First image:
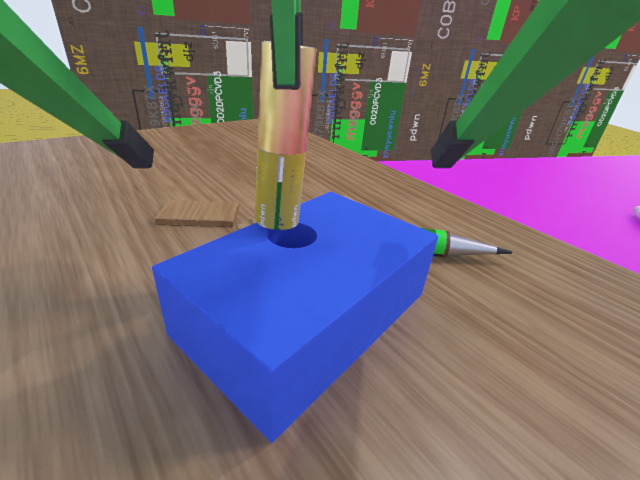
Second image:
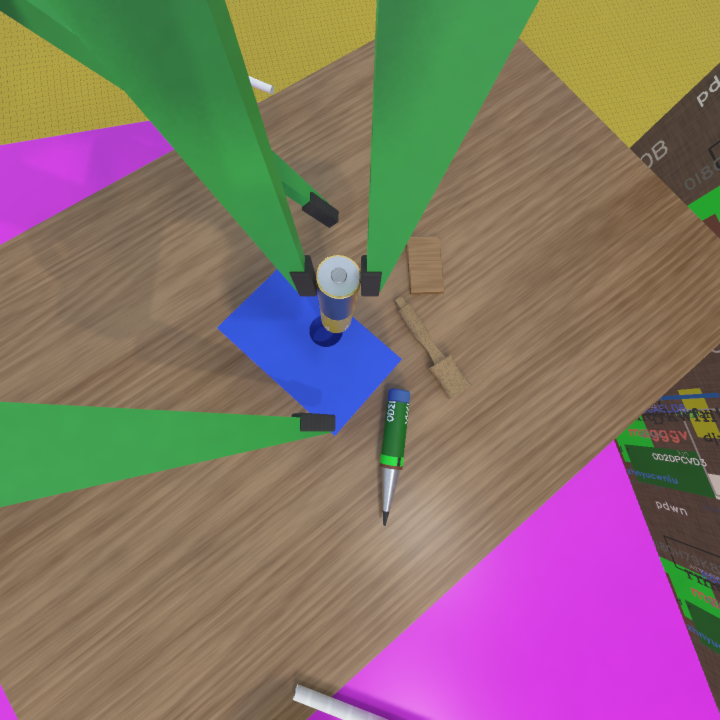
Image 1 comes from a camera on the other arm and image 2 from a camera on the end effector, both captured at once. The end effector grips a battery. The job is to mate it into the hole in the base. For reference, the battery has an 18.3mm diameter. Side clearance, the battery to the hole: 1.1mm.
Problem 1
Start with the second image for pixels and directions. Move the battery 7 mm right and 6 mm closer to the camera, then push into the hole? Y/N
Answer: No. That move goes the wrong way. Swing the battery's rear end 2 degrees left and 4 degrees farther from the camera, pivoting on its tip. Move the battery 7 mm left and 6 mm closer to the camera. Then guide it straight in.
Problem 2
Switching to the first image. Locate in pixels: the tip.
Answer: (276, 220)
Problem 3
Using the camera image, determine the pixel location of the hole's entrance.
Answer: (292, 234)
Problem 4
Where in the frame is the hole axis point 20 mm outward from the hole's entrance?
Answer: (293, 189)
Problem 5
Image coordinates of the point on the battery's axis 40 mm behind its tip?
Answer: (284, 122)
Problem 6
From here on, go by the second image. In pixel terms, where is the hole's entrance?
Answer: (326, 330)
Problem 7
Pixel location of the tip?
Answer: (336, 318)
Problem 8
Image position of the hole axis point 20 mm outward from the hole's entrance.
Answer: (323, 320)
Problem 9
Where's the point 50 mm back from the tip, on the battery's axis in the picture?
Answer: (338, 289)
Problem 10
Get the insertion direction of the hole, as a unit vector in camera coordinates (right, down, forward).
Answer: [-0.04, 0.18, 0.98]
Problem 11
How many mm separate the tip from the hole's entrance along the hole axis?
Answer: 3 mm
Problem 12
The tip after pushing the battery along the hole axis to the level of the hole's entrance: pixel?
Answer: (336, 319)
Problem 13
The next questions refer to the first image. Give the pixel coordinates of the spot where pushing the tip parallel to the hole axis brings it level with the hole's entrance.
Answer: (276, 225)
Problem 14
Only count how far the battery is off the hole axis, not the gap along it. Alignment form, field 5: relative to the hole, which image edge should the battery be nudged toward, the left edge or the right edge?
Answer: Right edge
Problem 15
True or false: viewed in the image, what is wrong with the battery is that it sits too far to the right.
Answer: False
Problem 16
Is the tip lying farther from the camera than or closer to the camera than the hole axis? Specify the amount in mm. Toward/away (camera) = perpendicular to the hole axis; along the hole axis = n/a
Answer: Farther, 7 mm
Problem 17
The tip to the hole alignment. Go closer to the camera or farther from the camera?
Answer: Closer
